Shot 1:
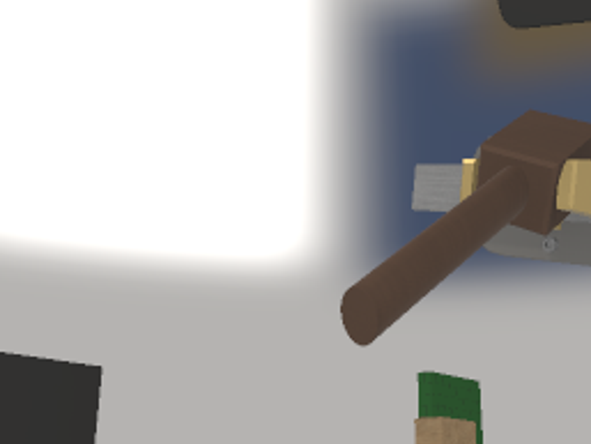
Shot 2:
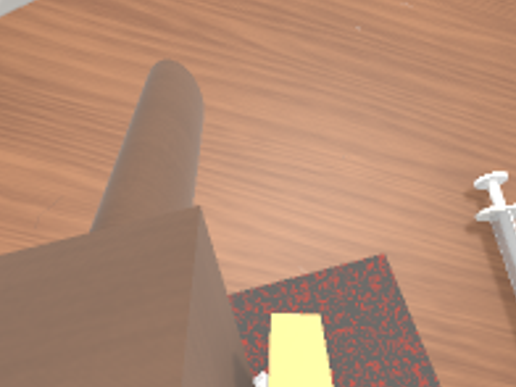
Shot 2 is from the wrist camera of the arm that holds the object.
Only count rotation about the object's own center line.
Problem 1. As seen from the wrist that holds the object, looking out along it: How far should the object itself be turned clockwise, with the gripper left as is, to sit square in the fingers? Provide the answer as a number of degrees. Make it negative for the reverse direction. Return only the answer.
16
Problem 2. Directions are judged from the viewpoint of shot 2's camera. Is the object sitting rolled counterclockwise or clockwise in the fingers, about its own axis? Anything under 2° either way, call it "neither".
counterclockwise
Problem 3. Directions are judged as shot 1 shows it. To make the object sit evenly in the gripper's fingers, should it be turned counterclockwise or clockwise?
counterclockwise
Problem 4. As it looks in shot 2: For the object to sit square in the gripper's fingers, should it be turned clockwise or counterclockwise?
clockwise
